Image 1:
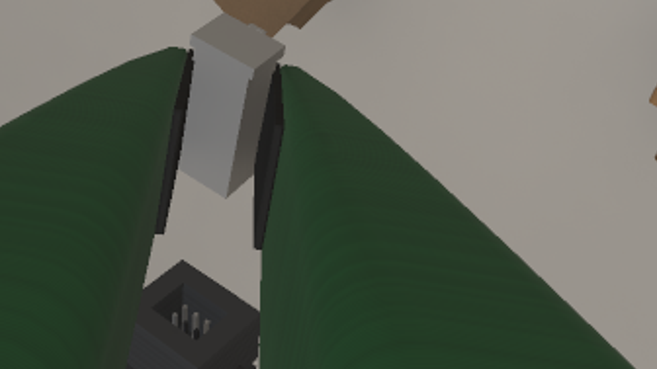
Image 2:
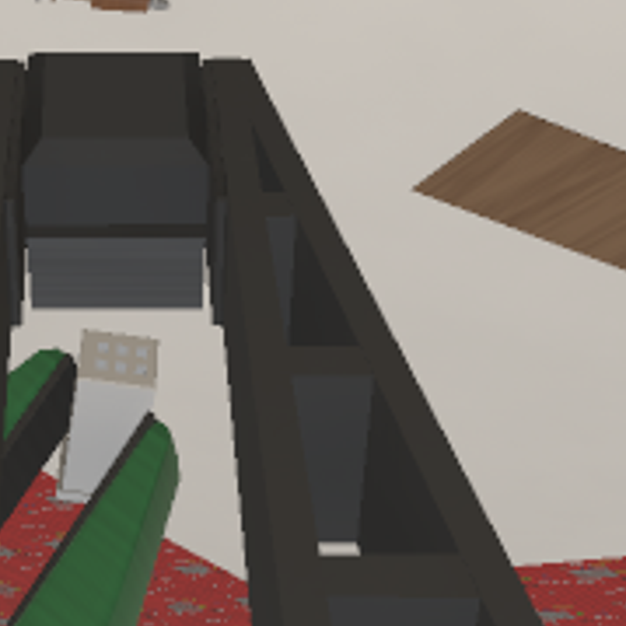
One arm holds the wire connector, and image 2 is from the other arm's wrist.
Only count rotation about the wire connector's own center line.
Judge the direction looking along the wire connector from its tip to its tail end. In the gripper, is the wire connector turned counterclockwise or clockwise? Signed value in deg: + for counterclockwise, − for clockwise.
32
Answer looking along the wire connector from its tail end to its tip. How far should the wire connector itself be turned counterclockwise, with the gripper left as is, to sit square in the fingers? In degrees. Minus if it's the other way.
32
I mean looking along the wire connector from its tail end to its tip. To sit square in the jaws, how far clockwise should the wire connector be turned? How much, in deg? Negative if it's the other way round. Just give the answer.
-32
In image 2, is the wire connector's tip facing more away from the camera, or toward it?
toward
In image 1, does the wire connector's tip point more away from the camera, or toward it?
away
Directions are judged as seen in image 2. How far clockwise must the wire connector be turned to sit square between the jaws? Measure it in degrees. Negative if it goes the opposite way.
32
